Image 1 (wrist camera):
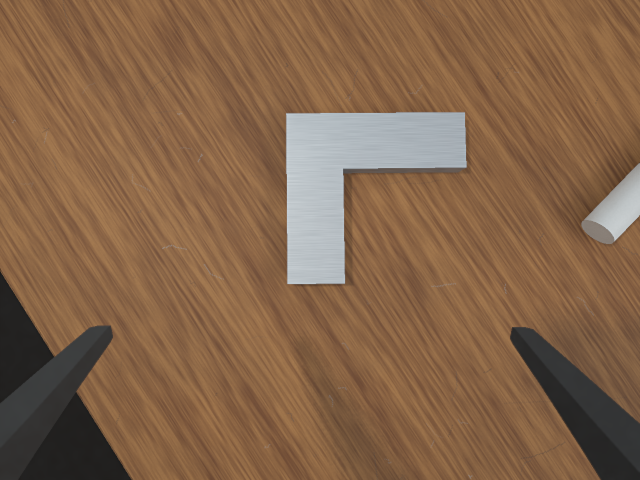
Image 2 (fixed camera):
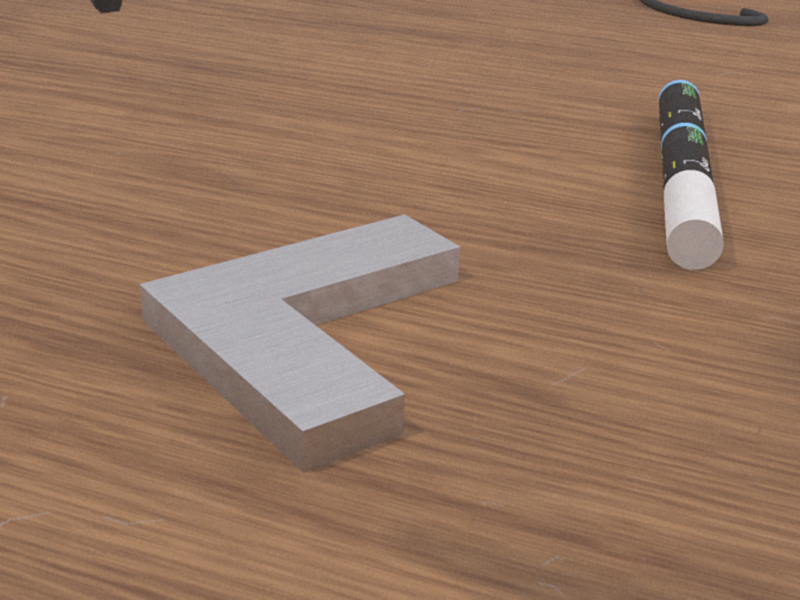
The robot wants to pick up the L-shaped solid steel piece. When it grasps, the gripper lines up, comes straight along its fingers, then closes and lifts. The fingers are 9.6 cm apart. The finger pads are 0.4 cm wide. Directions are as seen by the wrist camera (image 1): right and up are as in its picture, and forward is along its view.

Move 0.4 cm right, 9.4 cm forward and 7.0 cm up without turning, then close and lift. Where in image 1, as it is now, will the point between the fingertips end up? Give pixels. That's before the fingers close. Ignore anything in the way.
(324, 136)

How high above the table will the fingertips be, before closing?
1.6 cm

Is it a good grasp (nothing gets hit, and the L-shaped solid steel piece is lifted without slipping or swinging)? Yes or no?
No
